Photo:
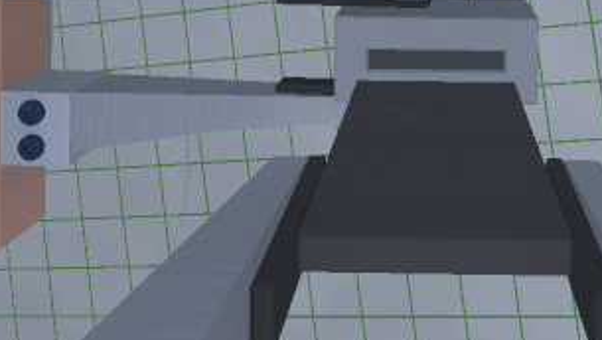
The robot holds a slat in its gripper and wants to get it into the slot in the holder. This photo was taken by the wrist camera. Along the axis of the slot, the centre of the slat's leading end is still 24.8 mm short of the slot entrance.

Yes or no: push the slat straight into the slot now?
Yes. It's lined up and straight, so push it straight in.
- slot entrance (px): (436, 60)
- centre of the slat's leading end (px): (435, 91)
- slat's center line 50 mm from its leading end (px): (435, 198)
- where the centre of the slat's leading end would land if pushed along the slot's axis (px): (436, 60)
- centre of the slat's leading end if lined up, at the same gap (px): (435, 91)
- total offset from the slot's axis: 0.0000 m
